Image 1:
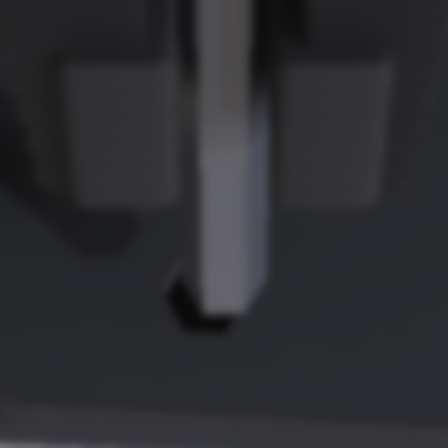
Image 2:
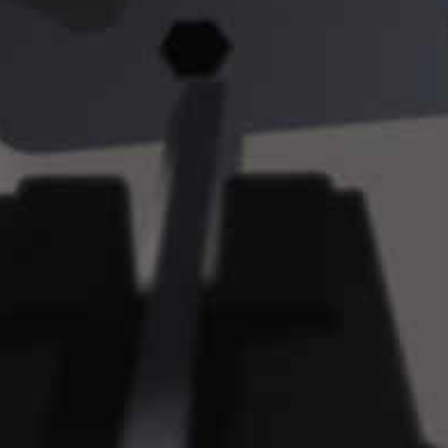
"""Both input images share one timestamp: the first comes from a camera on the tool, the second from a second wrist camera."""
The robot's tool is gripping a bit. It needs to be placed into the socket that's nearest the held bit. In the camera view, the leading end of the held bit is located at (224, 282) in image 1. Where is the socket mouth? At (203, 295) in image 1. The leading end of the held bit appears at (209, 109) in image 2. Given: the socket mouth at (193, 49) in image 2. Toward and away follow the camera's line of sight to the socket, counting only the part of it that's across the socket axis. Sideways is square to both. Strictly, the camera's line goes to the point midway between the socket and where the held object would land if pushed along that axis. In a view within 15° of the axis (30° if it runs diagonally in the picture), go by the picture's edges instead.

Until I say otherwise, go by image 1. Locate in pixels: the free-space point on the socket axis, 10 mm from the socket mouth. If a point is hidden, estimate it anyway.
(223, 259)
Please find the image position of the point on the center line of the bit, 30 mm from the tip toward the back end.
(224, 81)
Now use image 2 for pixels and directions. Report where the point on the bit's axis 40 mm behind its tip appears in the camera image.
(173, 363)
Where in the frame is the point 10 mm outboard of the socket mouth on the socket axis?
(206, 109)
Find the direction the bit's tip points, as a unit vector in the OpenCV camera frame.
[-0.04, -0.48, 0.88]
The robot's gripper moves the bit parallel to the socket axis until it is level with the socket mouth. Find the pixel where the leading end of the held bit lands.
(198, 60)
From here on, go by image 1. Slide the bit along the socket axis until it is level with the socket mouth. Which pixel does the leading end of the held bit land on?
(207, 311)
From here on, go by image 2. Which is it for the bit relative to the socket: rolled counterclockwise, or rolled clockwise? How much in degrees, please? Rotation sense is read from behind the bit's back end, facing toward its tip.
0.0°
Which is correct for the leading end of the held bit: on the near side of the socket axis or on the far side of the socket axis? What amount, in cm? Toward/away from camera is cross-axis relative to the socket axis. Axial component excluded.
Far side, 0.1 cm
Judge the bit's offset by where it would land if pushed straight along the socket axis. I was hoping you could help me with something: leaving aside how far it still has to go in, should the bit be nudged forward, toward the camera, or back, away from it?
forward
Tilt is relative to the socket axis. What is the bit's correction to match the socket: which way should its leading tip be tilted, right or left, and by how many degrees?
Left, 8.2 degrees
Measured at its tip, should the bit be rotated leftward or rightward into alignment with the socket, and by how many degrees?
Leftward, 8.2°
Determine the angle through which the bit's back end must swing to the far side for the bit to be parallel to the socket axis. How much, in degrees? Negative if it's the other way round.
+11.7
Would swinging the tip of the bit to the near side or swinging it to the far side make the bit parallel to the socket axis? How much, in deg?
Near side, 11.7°
